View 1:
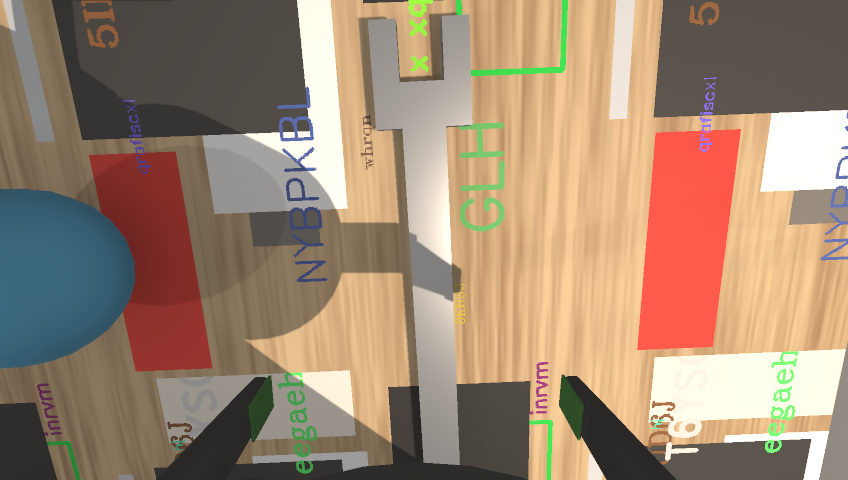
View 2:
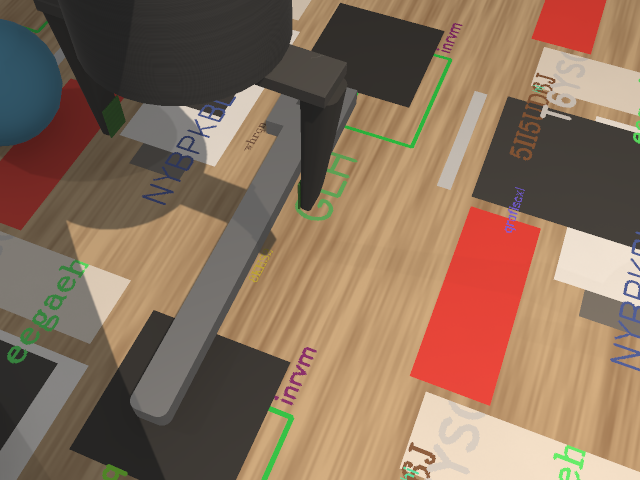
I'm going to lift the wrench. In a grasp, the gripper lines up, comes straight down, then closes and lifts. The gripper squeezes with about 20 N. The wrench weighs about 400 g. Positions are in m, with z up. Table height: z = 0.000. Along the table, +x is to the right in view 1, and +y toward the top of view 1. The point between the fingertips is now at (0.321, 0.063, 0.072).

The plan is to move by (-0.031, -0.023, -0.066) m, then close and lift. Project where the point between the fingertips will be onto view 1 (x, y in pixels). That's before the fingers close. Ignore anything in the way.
(354, 355)

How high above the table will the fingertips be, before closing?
0.006 m

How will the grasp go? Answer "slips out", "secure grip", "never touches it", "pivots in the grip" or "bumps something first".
bumps something first
